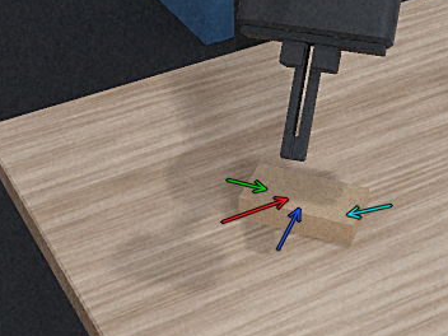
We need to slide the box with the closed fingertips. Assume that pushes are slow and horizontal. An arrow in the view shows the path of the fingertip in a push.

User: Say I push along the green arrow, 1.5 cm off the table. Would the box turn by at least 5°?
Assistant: No.
